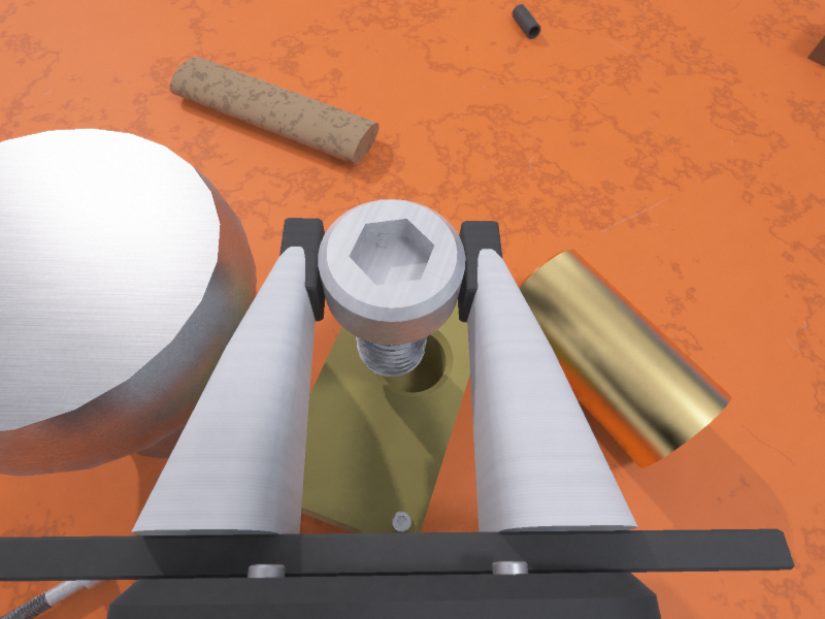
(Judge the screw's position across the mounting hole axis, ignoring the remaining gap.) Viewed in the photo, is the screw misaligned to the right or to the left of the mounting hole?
Left

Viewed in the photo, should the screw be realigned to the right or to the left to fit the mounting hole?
Right

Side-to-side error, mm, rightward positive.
-6.5 mm

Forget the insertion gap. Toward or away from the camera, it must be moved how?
Away from the camera

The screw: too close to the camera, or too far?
Too close

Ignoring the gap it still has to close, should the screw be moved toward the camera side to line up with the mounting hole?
No
